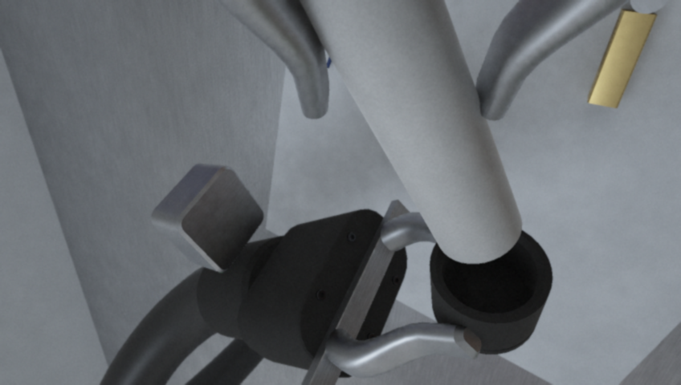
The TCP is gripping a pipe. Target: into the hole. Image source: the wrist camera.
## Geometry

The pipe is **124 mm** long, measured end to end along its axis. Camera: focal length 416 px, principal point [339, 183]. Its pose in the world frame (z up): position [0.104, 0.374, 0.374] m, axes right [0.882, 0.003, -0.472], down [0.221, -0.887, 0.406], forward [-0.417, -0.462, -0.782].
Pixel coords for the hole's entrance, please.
[488, 266]
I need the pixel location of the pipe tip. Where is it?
[477, 227]
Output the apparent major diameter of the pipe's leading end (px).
87
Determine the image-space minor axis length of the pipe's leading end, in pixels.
66
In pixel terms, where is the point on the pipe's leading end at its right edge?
[522, 226]
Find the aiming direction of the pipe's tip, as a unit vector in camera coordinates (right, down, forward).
[0.47, 0.66, 0.58]
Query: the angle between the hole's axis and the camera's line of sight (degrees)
30
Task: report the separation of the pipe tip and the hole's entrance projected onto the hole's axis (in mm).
8
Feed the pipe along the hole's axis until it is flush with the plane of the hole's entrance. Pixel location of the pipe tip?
[476, 240]
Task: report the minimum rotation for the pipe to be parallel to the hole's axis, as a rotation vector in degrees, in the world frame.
[-1, 8, -17]
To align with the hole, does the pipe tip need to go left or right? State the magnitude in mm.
5 mm right
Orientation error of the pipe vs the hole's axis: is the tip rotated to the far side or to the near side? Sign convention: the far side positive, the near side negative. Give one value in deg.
-1
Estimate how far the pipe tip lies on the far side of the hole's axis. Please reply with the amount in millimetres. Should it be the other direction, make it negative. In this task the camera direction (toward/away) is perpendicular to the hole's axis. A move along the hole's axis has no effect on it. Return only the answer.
10
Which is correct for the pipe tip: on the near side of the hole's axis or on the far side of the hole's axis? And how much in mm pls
10 mm to the far side
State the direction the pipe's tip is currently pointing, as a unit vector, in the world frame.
[0.32, -0.85, -0.41]
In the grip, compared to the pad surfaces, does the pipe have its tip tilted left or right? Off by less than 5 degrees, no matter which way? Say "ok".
Right
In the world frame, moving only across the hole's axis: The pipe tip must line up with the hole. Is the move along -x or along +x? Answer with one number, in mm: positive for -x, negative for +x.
-7
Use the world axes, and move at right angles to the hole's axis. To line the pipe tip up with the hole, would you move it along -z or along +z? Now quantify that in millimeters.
8 mm +z
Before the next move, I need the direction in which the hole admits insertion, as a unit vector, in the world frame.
[0.00, -0.91, -0.41]
